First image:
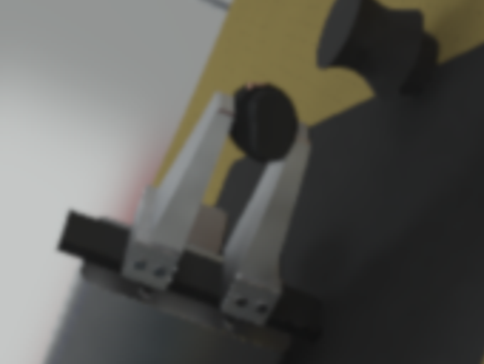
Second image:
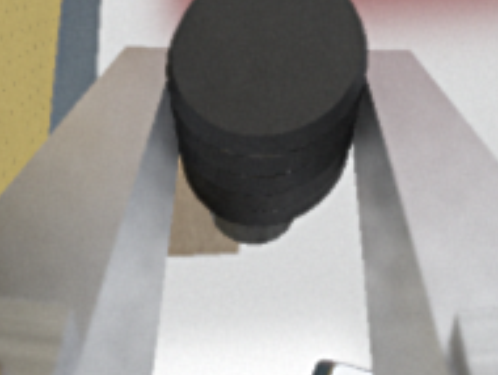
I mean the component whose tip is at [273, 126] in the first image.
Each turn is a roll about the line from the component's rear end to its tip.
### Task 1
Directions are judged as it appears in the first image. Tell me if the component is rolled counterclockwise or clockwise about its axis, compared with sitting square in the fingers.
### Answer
counterclockwise

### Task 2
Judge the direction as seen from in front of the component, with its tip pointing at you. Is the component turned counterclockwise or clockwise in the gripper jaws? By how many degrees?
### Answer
counterclockwise, 20.4°

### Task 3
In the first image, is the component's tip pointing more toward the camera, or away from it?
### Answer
toward
